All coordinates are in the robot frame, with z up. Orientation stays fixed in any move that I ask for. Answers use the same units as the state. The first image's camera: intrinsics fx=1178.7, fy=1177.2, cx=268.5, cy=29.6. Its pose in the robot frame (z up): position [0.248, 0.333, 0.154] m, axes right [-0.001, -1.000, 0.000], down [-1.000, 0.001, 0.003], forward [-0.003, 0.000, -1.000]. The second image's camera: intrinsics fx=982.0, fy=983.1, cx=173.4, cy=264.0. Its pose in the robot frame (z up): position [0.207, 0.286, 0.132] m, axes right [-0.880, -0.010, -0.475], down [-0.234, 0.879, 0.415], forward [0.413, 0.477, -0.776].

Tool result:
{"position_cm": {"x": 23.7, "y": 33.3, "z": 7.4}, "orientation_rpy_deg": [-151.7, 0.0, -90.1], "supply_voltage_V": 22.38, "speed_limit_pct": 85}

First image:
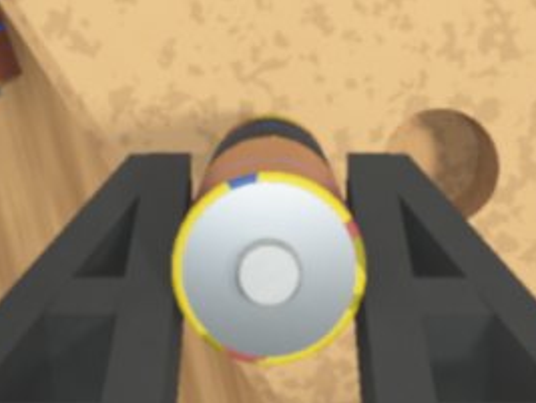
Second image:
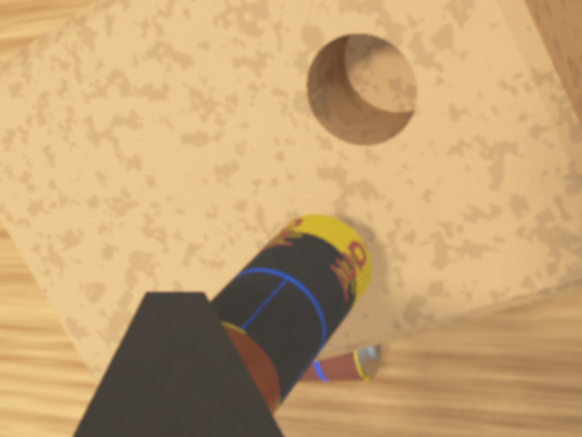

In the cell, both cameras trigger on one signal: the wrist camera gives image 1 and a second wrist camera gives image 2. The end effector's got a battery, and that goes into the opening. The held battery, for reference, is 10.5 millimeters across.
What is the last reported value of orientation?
[-151.7, 0.0, -90.1]
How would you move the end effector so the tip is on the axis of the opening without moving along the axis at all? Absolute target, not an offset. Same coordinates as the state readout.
{"x": 23.7, "y": 31.7, "z": 7.4}
